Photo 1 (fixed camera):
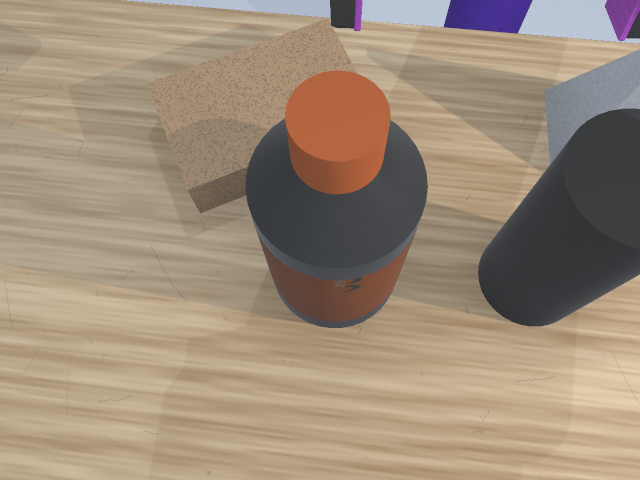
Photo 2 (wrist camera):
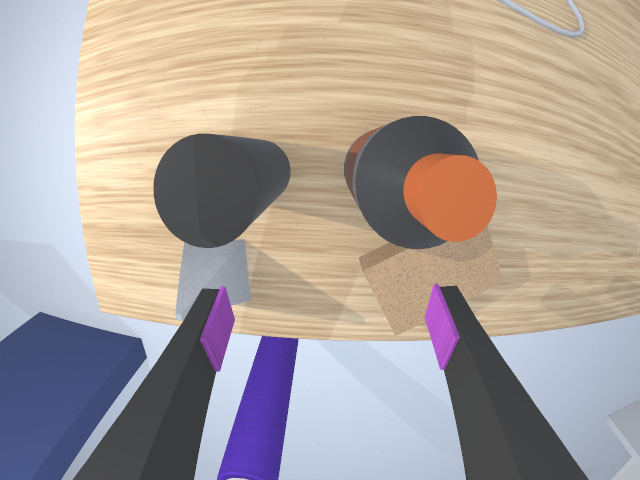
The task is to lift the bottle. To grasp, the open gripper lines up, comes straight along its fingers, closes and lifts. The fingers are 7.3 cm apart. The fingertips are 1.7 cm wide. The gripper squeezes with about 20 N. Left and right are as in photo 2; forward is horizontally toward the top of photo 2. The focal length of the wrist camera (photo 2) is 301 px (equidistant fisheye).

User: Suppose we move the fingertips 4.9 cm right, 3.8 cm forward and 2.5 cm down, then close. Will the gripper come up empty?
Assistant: No
